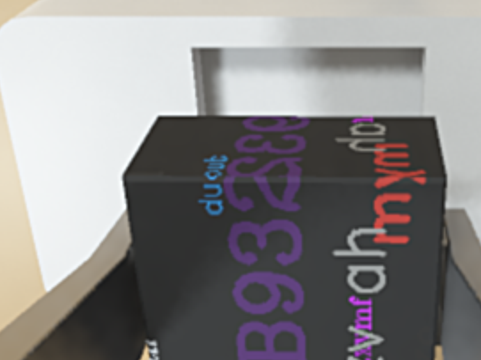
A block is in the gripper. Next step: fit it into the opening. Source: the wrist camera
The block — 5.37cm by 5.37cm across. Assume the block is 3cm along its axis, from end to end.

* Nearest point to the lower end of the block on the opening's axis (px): (300, 227)
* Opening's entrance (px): (310, 156)
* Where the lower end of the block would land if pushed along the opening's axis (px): (310, 163)
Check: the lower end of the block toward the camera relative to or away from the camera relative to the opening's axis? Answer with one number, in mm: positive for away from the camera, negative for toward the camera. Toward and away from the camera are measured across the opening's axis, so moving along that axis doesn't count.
1.9
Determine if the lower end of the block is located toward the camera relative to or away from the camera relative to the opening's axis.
Away
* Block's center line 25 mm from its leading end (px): (290, 300)
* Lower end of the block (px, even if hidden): (300, 235)
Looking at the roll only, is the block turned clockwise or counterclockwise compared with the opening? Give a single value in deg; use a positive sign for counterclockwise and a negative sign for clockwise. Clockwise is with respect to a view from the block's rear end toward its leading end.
0.0
